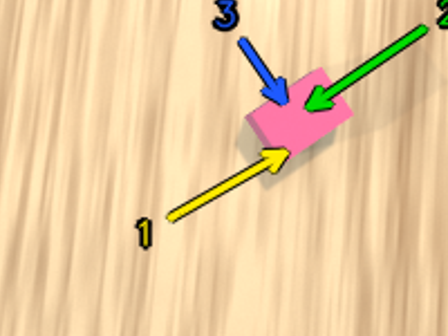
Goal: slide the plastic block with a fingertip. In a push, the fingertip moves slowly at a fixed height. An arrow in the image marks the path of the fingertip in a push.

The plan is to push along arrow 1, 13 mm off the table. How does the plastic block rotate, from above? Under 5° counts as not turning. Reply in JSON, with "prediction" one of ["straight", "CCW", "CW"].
{"prediction": "CCW"}

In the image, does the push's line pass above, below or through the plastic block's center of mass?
Below it

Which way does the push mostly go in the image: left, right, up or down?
right

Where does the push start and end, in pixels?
From (171, 217) to (284, 152)
